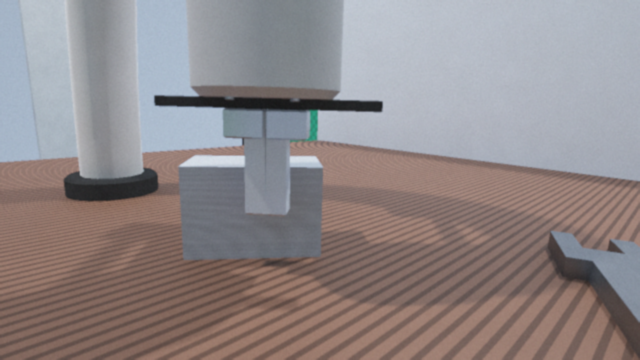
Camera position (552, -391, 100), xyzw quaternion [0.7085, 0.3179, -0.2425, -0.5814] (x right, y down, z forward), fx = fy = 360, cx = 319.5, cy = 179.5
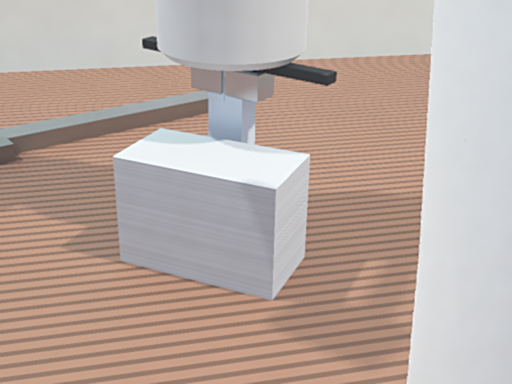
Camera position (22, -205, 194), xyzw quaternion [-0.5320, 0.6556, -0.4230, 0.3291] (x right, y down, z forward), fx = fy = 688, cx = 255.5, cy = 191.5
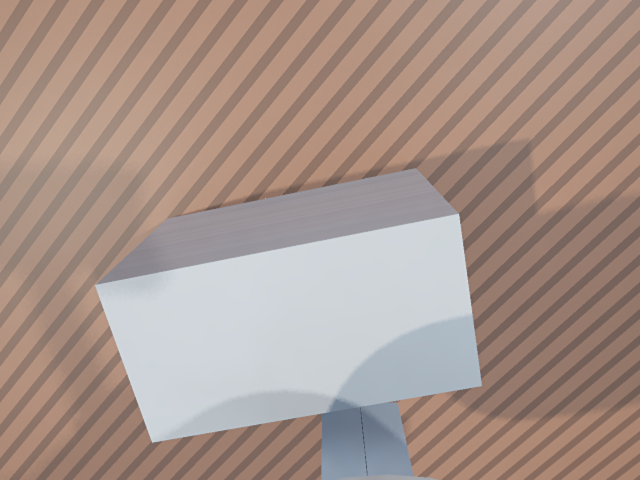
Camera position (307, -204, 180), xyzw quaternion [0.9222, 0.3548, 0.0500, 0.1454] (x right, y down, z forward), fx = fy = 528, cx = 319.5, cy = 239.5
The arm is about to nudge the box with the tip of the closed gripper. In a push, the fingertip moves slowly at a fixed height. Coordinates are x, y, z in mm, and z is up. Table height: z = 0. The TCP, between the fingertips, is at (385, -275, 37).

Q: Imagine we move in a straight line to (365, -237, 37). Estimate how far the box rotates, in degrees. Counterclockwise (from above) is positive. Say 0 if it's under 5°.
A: 31

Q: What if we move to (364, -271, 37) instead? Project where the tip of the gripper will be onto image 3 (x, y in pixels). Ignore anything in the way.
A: (317, 370)

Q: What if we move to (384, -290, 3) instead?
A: (325, 387)
